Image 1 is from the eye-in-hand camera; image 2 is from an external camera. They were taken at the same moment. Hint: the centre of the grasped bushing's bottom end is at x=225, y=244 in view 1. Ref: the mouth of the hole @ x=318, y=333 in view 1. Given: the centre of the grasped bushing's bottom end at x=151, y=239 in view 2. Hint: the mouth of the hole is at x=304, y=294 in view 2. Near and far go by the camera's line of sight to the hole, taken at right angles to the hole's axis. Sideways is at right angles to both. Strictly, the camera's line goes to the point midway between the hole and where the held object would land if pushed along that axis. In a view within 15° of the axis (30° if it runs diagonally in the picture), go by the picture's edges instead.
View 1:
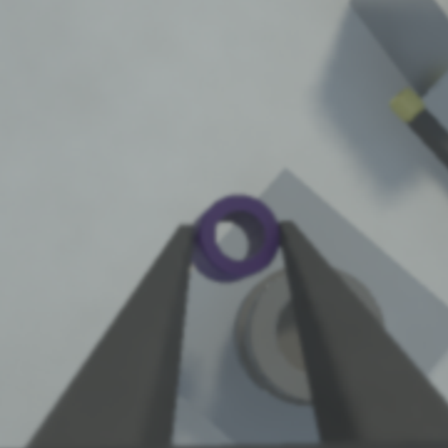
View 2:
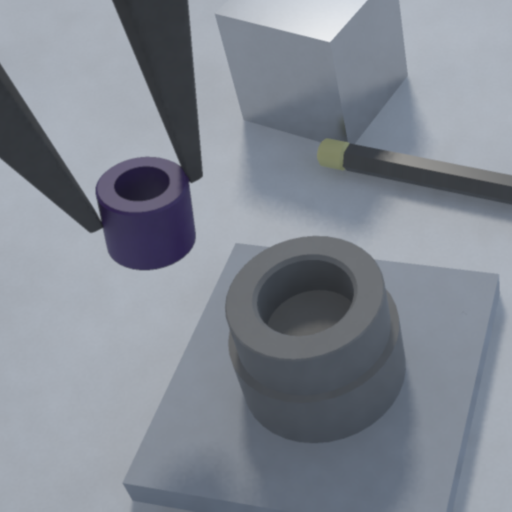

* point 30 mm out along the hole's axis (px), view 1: x=344, y=330
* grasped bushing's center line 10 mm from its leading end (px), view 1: x=234, y=239
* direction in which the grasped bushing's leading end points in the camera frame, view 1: [-0.18, 0.12, 0.98]
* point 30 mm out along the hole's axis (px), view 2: x=281, y=201
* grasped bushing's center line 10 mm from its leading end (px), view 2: x=146, y=206
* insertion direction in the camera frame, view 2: [0.07, 0.72, 0.69]
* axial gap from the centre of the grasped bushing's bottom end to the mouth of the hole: 13.5 mm
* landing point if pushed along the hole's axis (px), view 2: x=167, y=278
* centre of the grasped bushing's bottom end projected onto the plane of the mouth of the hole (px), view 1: x=221, y=251
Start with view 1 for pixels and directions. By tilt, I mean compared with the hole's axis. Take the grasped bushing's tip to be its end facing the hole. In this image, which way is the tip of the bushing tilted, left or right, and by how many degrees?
Left, 8.4 degrees
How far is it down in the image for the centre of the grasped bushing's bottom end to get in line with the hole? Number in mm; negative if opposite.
21.7
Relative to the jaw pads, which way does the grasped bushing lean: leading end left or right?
left
